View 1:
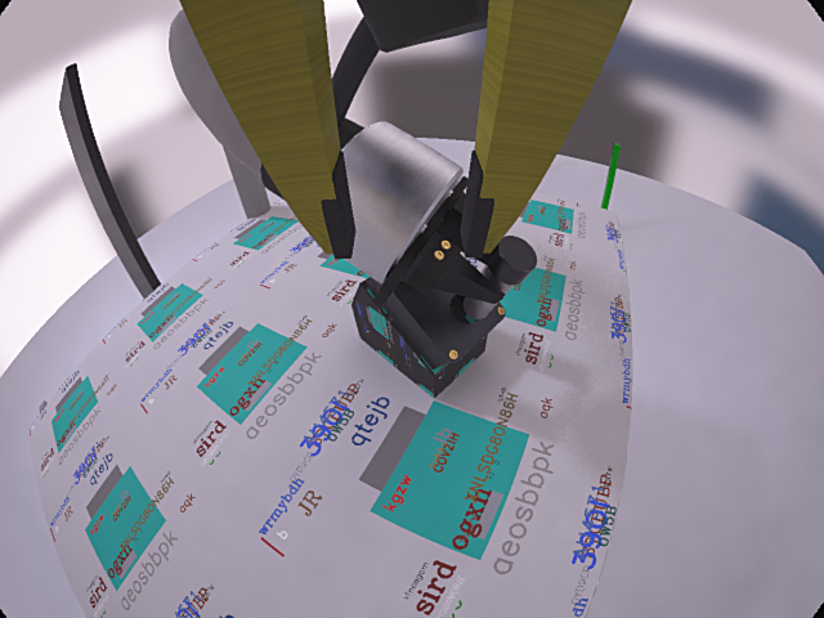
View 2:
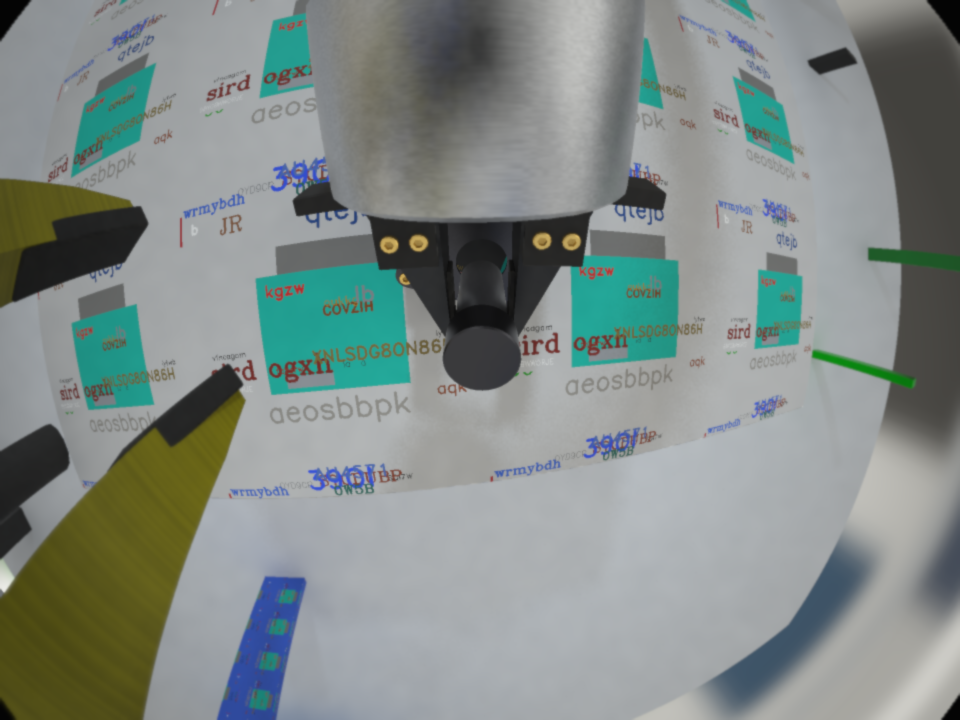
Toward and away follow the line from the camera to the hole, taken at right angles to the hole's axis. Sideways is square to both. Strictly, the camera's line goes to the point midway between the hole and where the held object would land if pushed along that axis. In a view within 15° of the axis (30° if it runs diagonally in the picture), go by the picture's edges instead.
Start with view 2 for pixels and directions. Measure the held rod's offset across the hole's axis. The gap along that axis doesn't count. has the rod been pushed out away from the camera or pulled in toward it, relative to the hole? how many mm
pushed out away from the camera, 4 mm

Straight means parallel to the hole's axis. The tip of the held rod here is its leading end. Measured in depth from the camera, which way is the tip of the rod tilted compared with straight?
Away from the camera

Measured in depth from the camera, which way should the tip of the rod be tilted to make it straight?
Toward the camera
